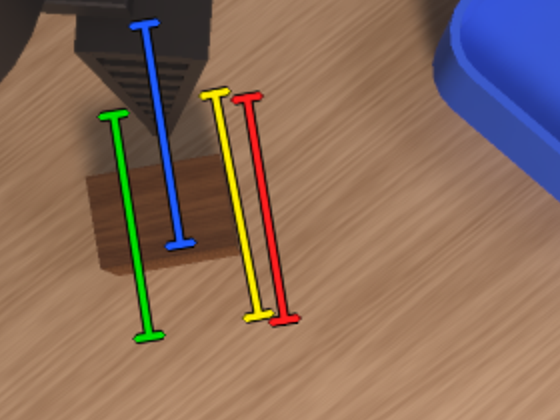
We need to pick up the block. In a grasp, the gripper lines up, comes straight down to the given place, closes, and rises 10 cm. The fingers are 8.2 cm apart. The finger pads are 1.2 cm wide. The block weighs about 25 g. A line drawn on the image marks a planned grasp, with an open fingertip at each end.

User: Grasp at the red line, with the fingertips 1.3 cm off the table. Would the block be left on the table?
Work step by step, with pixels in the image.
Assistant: Open fingertips: (247, 97) and (284, 320)
Way in: clear.
Between the pads: nothing. They close 0.6 cm to the side of it.
Answer: Yes
